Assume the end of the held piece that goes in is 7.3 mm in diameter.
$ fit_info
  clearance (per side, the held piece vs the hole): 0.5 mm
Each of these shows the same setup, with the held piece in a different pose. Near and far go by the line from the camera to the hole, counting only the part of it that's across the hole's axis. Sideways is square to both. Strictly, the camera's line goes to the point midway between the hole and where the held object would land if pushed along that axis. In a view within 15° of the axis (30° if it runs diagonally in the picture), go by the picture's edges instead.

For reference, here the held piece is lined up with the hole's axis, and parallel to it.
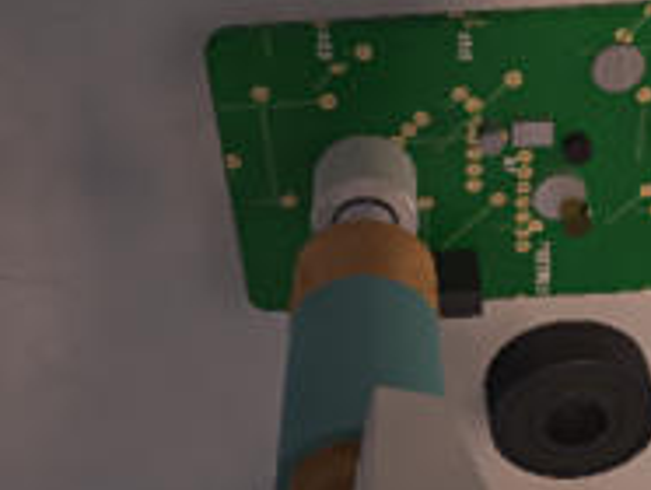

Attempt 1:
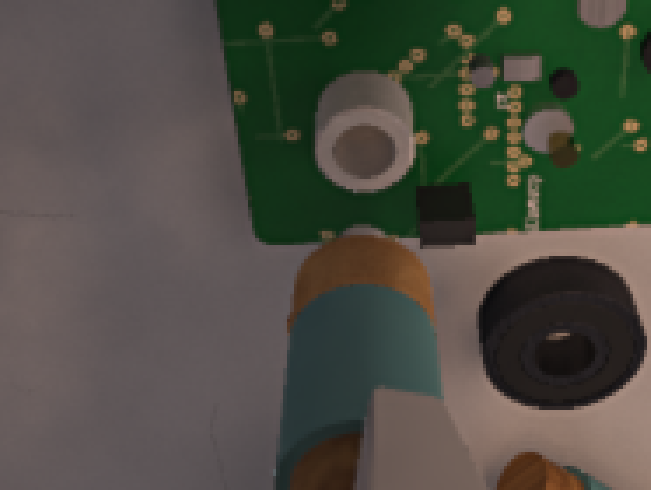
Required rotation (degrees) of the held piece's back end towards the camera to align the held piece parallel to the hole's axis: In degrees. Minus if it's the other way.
-6

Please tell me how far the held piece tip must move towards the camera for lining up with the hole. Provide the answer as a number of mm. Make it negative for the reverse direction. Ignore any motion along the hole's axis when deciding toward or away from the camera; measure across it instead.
6.9
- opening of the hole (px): [364, 151]
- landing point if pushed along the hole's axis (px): [362, 195]

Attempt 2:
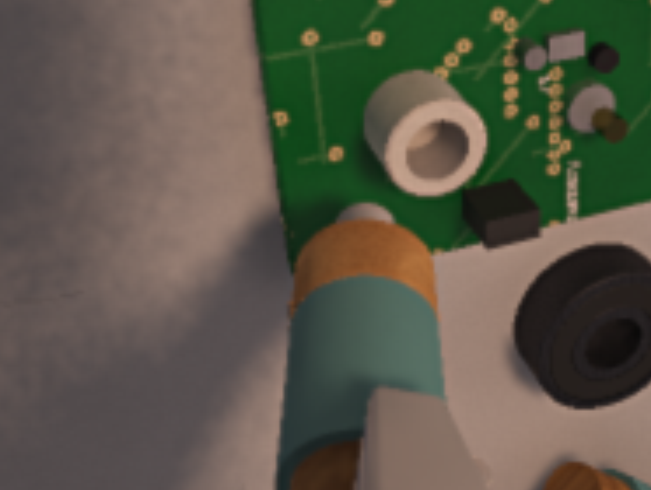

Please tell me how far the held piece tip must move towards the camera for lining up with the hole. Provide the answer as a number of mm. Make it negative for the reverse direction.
2.4
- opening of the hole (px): [437, 150]
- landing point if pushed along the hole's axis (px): [362, 221]

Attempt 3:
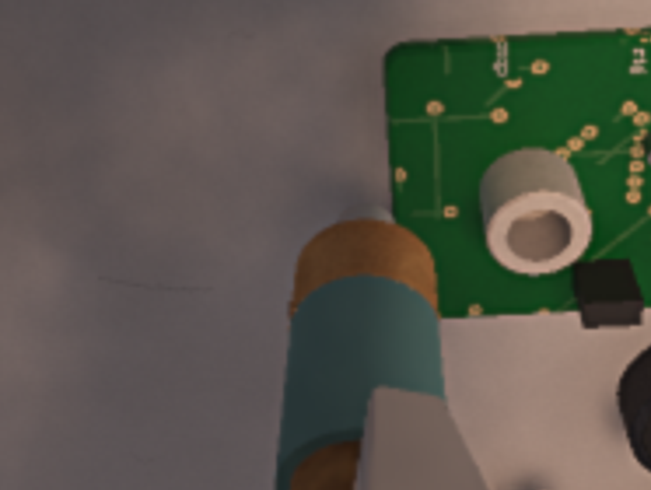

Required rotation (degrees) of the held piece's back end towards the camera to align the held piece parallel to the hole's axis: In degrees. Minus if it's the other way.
0

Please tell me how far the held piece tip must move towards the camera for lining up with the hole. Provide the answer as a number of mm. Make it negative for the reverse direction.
-5.6
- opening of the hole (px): [539, 236]
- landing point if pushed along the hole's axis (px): [365, 219]

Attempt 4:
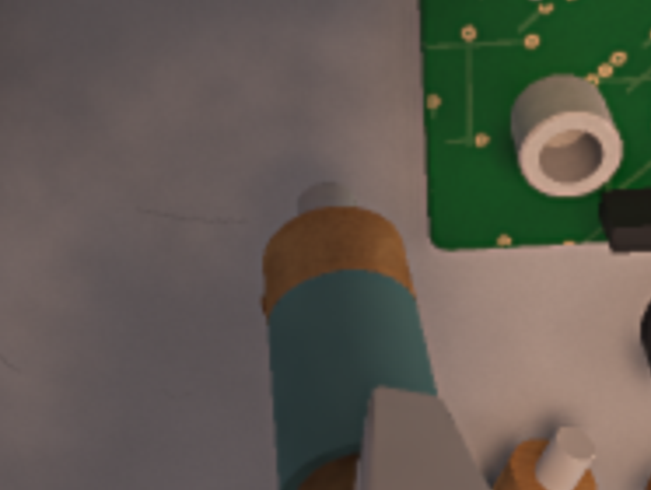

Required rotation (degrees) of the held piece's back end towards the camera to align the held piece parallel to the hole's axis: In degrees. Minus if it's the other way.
7

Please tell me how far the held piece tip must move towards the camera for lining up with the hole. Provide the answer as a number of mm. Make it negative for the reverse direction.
-4.6
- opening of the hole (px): [571, 157]
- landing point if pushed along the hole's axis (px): [328, 158]

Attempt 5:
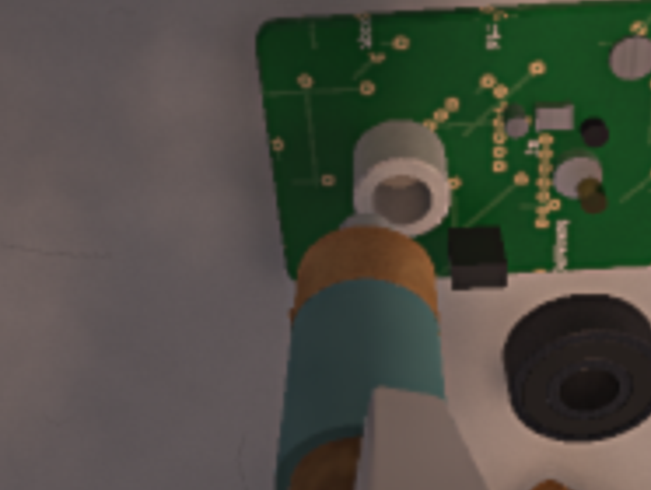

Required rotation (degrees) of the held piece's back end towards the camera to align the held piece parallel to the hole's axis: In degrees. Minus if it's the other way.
-3

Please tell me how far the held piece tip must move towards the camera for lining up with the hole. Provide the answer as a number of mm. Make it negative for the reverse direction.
-2.5
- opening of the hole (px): [401, 200]
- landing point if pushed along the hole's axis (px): [366, 186]

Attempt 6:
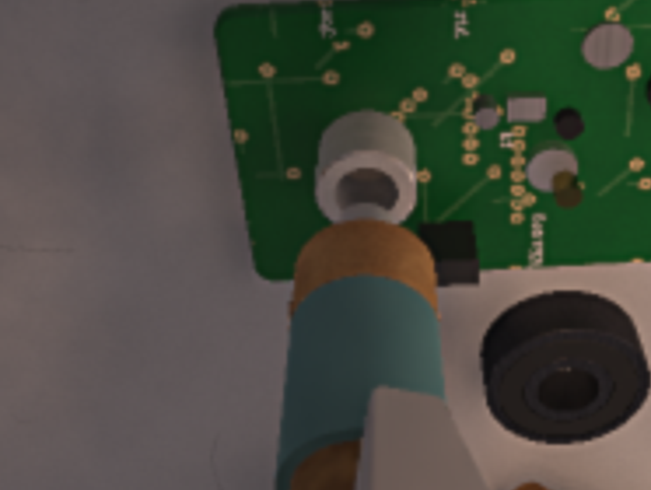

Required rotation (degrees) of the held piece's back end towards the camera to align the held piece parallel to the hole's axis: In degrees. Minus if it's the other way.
0

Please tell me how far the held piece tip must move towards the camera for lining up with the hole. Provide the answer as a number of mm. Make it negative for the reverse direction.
-0.5
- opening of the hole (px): [366, 194]
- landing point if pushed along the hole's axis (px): [365, 191]

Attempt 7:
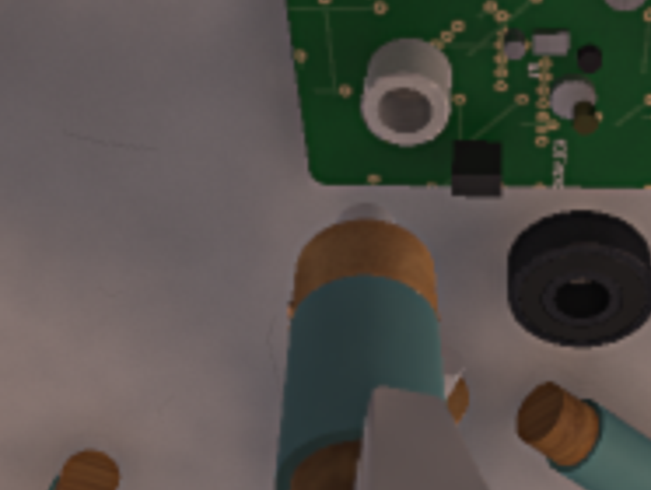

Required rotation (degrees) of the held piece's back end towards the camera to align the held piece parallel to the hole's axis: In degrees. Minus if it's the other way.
-5

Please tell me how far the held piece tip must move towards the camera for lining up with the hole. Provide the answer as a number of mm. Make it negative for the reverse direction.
-2.5
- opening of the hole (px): [404, 111]
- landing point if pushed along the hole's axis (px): [386, 94]
